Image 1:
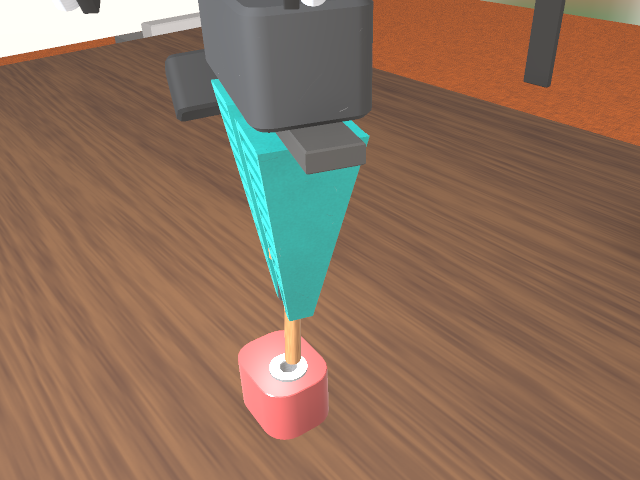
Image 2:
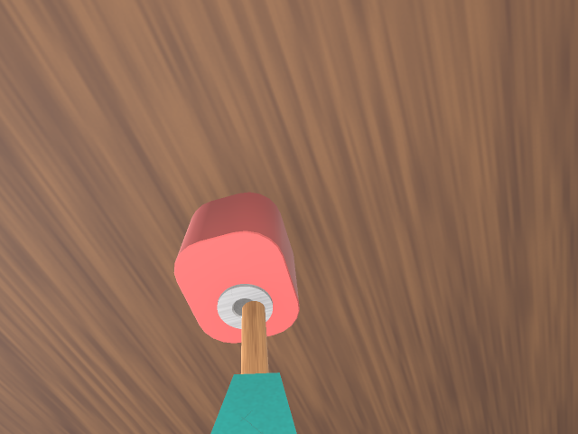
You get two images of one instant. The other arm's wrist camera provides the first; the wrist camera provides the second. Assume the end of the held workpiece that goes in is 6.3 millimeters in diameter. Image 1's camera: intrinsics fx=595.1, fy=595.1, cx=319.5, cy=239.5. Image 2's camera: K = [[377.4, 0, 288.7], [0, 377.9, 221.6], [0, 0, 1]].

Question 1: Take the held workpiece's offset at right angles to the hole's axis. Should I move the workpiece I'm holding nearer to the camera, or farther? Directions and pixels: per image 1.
I should move it nearer.
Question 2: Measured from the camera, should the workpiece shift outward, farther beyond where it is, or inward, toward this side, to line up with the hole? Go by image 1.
Inward
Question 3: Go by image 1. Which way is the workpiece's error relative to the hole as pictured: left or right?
Right
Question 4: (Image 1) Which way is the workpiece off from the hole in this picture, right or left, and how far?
Right, 2.1 mm
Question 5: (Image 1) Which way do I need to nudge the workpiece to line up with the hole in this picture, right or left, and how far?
Left, 2.1 mm
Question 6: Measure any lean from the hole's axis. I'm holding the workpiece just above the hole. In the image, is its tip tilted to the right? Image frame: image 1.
No
